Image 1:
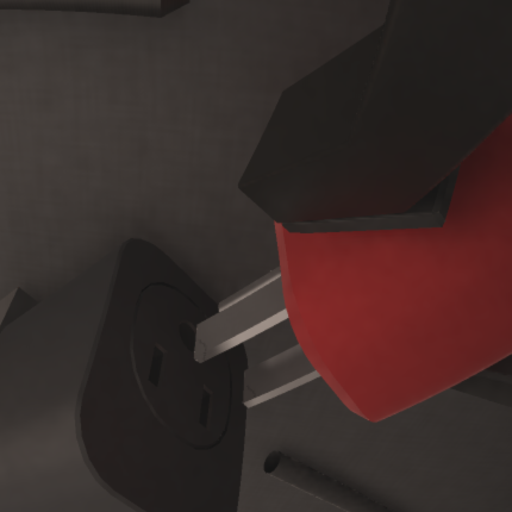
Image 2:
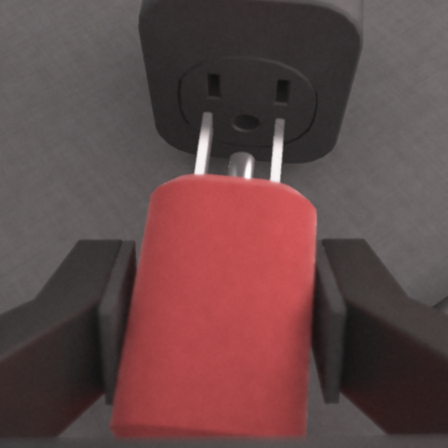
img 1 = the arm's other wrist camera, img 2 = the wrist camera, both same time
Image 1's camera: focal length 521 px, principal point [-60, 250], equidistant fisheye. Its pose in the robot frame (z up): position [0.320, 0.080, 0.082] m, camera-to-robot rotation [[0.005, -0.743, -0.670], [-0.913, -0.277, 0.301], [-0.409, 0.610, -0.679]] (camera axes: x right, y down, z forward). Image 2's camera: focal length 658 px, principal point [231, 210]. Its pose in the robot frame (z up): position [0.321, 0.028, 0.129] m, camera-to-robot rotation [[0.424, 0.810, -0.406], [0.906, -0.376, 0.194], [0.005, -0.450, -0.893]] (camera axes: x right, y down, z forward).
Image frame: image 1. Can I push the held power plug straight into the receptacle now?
Yes. It's lined up and straight, so guide it straight in.
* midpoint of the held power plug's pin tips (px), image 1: [223, 342]
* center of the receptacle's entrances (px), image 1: [186, 362]
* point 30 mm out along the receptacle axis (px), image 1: [347, 274]
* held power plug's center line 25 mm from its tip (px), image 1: [361, 263]
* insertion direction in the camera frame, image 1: [-0.47, 0.49, 0.73]
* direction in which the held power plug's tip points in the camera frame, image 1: [-0.47, 0.50, 0.73]
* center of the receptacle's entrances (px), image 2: [246, 106]
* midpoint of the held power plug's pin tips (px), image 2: [243, 140]
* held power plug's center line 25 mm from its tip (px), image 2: [229, 264]
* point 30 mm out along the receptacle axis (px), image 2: [230, 250]
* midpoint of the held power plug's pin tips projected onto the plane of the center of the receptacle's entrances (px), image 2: [246, 107]
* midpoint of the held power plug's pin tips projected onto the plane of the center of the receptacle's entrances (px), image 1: [187, 360]

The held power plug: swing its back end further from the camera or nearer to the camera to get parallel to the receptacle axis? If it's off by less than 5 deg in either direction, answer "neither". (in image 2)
neither
